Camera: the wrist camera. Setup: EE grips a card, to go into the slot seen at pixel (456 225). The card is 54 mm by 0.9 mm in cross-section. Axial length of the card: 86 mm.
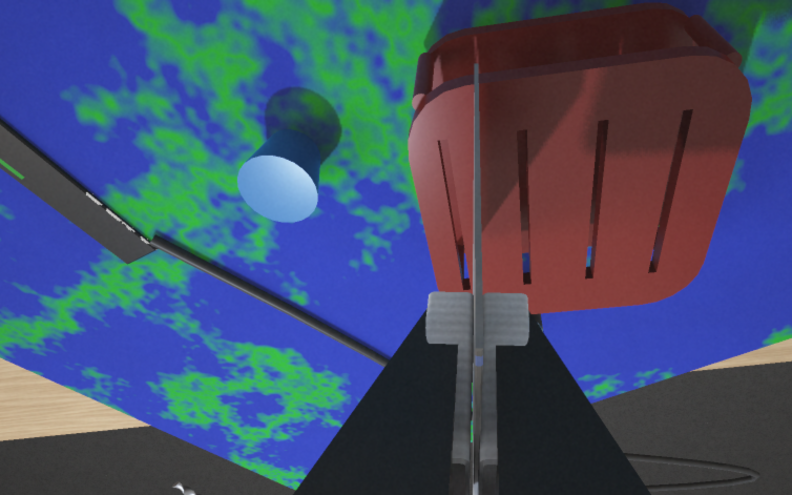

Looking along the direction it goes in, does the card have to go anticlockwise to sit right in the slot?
Yes

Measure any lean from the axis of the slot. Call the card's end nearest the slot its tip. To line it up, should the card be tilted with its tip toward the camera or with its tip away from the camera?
Tilt it 1.6° with its tip toward the camera.

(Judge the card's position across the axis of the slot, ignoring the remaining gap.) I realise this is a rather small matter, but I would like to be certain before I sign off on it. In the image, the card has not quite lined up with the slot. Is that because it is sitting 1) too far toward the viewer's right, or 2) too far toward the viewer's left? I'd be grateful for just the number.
1

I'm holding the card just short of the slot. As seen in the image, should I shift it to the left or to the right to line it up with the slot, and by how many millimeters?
To the left, 5.6 mm

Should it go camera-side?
No.

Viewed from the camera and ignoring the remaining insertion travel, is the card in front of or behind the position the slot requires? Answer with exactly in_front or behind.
in_front

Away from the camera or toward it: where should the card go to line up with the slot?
Away from it
